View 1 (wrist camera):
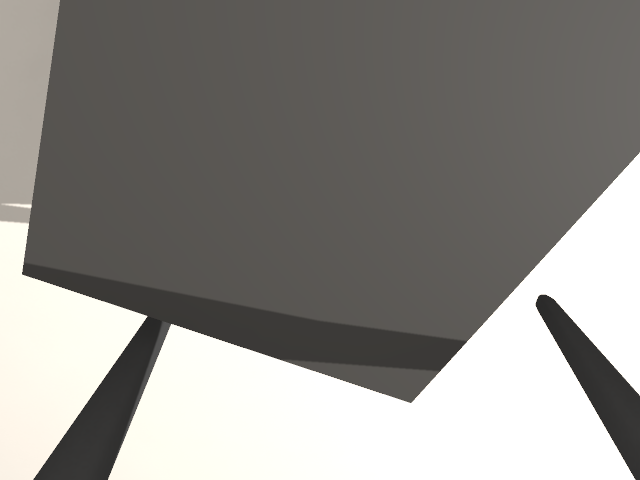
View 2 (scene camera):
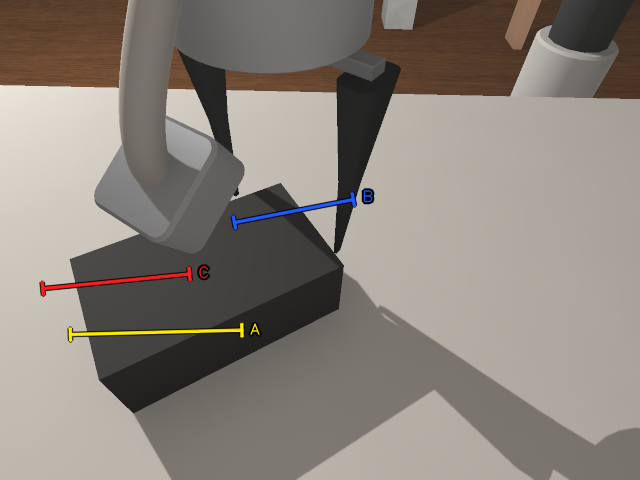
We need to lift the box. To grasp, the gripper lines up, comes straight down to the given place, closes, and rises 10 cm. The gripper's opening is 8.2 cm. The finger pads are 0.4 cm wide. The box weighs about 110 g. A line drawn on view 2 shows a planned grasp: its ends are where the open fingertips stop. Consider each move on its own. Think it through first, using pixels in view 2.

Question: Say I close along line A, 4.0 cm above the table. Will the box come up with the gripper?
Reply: Open fingertips: (70, 334) and (241, 330)
Way in: clear.
The fingers overlap it by 0.6 cm from their tips.
They meet a corner or a slope.
That's too steep for friction to hold.
Answer: No

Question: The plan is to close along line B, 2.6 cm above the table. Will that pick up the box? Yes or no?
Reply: Open fingertips: (234, 222) and (353, 199)
Way in: a finger hits the box at (228, 203).
Answer: No
